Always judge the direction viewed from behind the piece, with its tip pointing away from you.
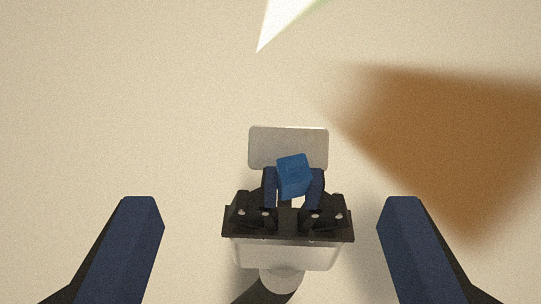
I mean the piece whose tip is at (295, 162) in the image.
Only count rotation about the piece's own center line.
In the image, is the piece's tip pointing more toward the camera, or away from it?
Toward
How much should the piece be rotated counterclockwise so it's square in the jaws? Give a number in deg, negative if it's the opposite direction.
15.9
